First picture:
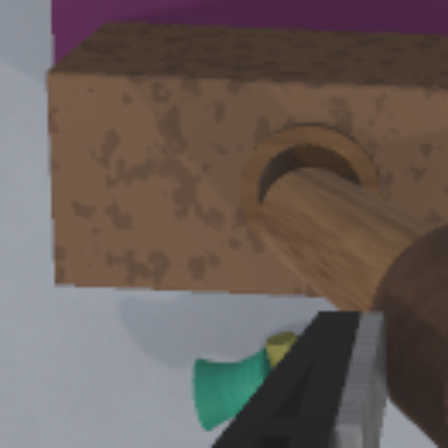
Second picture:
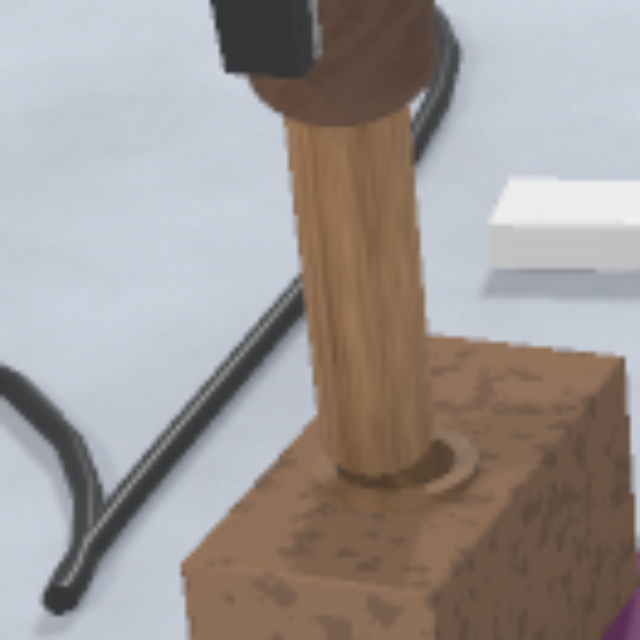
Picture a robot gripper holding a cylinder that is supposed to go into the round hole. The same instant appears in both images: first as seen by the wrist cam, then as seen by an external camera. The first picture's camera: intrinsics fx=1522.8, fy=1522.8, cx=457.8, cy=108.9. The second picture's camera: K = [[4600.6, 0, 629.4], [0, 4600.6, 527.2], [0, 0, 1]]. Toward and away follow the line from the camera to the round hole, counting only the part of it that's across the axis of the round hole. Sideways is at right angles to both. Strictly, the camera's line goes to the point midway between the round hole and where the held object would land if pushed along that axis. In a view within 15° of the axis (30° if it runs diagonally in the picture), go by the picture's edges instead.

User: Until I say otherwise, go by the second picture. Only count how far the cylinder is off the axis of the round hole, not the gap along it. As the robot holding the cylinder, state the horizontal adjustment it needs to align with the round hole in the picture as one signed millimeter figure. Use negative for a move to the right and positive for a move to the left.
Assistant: -1.8 mm

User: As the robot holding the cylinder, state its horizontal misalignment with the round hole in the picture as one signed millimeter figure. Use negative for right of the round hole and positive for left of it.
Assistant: +1.8 mm

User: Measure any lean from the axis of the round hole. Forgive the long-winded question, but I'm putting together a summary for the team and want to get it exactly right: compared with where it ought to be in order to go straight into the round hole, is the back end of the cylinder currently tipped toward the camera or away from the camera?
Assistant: Toward

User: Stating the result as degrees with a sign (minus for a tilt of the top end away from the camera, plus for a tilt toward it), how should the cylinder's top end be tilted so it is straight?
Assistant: -24°

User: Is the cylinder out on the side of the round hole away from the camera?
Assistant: Yes

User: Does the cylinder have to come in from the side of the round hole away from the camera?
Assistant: Yes
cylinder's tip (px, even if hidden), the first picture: (305, 215)
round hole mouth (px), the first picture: (309, 194)
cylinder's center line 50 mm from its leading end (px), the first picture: (422, 295)
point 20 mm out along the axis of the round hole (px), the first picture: (289, 246)
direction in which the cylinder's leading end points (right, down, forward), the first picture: [-0.34, -0.10, 0.94]
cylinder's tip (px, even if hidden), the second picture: (378, 440)
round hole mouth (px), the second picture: (395, 461)
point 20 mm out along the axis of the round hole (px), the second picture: (382, 307)
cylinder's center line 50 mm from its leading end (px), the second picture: (349, 147)
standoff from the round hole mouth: 2.5 mm
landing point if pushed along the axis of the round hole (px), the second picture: (380, 458)
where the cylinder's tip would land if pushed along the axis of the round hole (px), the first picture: (308, 209)

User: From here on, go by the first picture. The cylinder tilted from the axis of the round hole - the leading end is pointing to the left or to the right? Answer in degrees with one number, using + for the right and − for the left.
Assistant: -17
